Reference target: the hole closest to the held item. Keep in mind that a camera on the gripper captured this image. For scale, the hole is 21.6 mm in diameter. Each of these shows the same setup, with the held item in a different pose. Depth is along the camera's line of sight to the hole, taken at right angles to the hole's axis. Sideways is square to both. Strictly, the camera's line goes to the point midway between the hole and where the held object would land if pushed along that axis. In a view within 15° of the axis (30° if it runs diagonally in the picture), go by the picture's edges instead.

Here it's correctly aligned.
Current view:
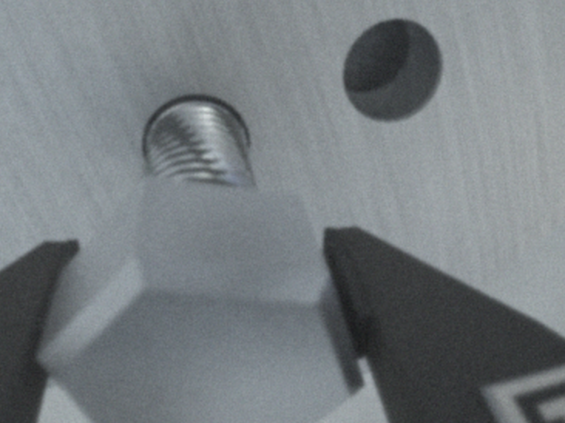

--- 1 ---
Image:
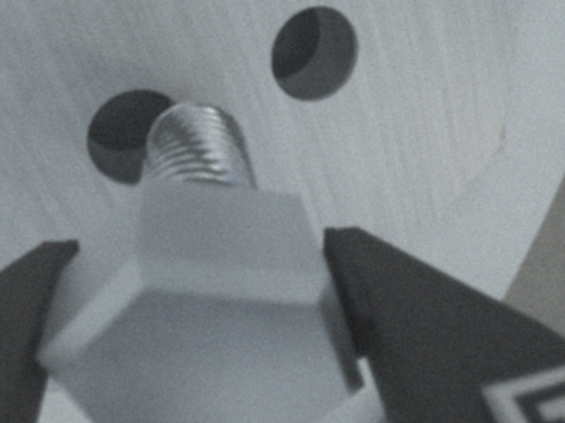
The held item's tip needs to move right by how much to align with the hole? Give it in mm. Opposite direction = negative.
-9.4
